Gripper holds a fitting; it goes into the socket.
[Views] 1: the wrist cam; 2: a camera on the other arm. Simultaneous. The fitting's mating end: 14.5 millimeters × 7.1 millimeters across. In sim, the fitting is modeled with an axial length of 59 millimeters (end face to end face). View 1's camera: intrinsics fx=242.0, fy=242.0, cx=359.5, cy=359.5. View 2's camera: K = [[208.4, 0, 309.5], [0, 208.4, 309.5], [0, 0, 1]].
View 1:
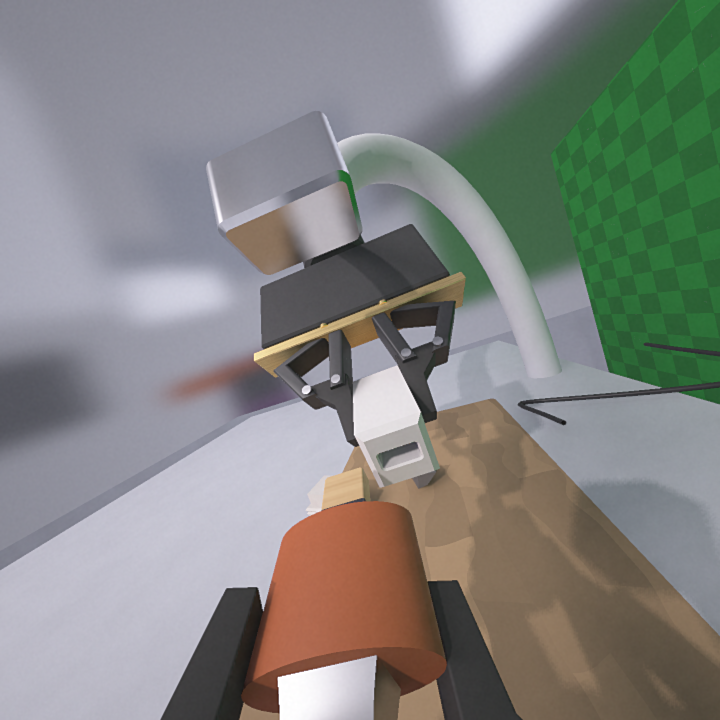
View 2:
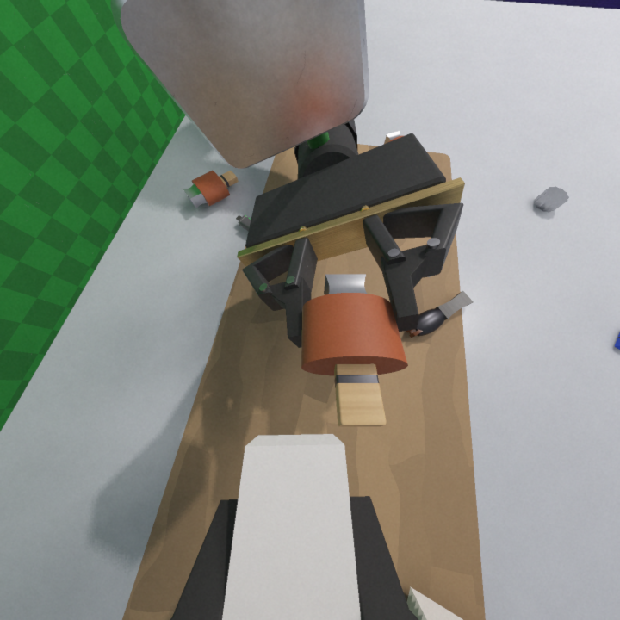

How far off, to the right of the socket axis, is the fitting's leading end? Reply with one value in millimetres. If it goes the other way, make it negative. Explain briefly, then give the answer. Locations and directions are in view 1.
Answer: Leading end at (347, 479), socket at (400, 456)
Gap along the axis ≈ 2.8 mm
Pushed straight in, it lands at (347, 473)
Its miss has a component of 54.4 px to the left
Scale that way ≈ 2.74 px/mm
Offset = 54.4 / 2.74 = 19.9 mm
Answer: -19.9
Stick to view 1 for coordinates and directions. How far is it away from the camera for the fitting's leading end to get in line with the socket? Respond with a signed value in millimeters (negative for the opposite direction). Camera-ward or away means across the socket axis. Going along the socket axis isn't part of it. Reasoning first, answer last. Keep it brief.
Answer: View 1: leading end at (347, 479), socket at (400, 456)
View 2: leading end at (361, 425), socket at (297, 437)
Let g be the gap along the axis, d the offset away from view 1's camera, and s the offset to the right in view 1
s ≈ -19.9 mm
In view 1 it looks 3.1 mm out along the axis: 0.69 g + 0.72 d + 0.11 s = 3.1
In view 2 it looks 2.9 mm out along the axis: 1.0 g - 0.05 d - 0.02 s = 2.9
Solving: g = 2.7 mm, d = 4.7 mm
Answer: -4.7
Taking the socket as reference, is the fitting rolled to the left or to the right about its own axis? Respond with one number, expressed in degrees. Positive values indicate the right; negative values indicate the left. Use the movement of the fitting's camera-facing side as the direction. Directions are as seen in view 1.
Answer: +1
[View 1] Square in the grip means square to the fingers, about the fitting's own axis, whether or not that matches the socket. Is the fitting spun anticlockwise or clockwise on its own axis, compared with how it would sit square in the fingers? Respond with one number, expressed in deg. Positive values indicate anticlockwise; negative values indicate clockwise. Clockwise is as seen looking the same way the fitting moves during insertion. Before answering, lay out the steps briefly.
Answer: Across its leading end, its midline runs from (329, 484) to (365, 473)
Square in the fingers, that would run from (327, 479) to (366, 478)
So it's rolled about 20° anticlockwise
Answer: +20
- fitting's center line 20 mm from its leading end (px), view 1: (345, 537)
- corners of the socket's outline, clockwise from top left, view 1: (377, 455), (416, 442), (422, 457), (384, 470)
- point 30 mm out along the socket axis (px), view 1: (423, 545)
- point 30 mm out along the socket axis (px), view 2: (298, 347)
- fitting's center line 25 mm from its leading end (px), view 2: (352, 351)
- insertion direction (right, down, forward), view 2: [0.02, 0.82, -0.57]
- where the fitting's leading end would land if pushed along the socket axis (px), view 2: (362, 435)
